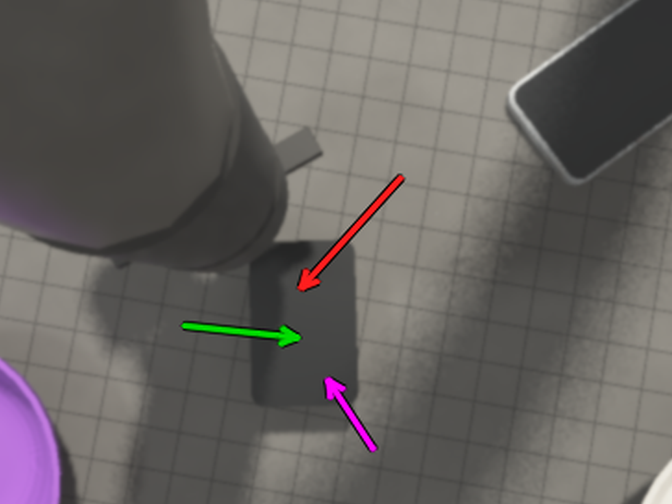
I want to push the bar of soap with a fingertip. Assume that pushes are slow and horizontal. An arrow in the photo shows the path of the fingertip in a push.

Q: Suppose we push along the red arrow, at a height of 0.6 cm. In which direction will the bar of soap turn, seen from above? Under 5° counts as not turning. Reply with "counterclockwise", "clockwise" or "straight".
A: counterclockwise
